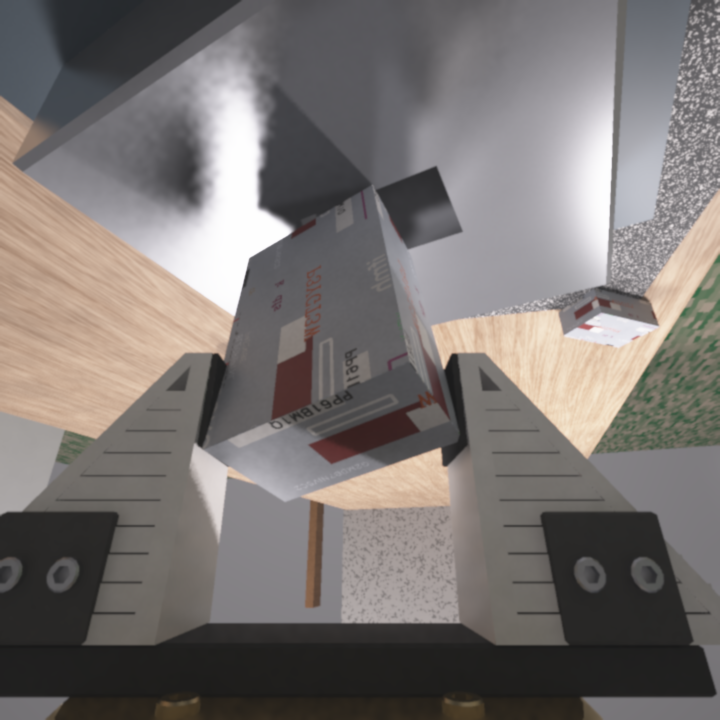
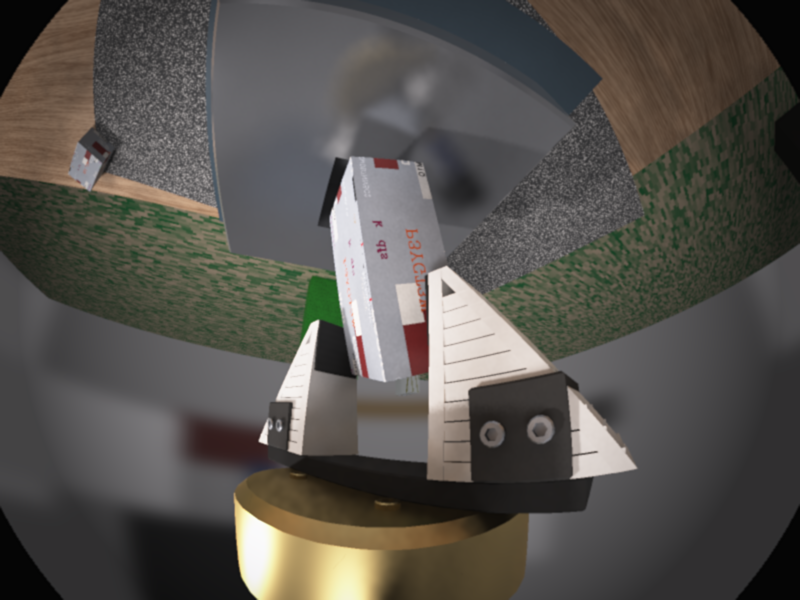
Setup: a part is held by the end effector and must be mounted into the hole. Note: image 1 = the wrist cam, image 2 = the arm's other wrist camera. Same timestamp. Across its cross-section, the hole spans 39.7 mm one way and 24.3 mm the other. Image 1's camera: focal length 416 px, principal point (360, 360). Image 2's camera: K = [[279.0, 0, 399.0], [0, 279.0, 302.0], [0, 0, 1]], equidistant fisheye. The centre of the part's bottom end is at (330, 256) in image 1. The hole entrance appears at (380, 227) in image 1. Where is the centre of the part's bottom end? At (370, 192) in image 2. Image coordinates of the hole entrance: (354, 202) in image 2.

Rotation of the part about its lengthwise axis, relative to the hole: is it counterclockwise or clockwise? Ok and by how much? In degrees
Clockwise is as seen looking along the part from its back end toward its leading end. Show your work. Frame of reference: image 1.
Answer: Across its leading end, its midline runs from (274, 287) to (393, 222)
Matched to the hole, that would run from (273, 285) to (394, 224)
So it's rolled about 2° counterclockwise
=> counterclockwise, 2°

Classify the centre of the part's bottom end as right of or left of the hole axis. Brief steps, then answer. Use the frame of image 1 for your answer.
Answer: Leading end at (330, 256), hole at (380, 227)
Gap along the axis ≈ 7.3 mm
Pushed straight in, it lands at (331, 236)
Its miss has a component of 48.7 px left
Scale that way ≈ 3.58 px/mm
Offset = 48.7 / 3.58 = 13.6 mm
=> left

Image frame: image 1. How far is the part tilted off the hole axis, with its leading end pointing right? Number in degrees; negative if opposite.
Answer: -3

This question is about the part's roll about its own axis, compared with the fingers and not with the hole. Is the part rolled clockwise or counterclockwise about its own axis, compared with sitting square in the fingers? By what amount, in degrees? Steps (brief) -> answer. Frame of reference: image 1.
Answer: Across its leading end, its midline runs from (274, 287) to (393, 222)
Square in the fingers, that would run from (260, 258) to (400, 254)
So it's rolled about 29° counterclockwise
=> counterclockwise, 29°

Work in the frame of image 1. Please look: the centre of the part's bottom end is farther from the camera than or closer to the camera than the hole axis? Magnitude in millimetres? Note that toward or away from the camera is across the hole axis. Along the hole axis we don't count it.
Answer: farther, 3.8 mm

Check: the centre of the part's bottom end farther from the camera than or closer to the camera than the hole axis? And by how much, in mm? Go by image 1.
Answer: farther, 3.8 mm

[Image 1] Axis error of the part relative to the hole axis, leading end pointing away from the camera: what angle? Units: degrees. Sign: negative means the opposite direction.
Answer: 20
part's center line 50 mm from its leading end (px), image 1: (334, 394)
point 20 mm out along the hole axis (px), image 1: (382, 286)
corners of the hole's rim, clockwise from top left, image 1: (295, 222), (436, 165), (463, 231), (339, 271)
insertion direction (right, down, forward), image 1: [0.00, -0.90, 0.43]
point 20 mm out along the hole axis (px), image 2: (348, 240)
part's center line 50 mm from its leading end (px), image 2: (394, 334)
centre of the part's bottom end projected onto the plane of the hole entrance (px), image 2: (371, 179)

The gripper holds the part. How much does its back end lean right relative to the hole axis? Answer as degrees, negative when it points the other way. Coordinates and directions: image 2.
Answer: 13

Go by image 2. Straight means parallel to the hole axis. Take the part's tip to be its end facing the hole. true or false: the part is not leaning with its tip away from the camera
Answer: true
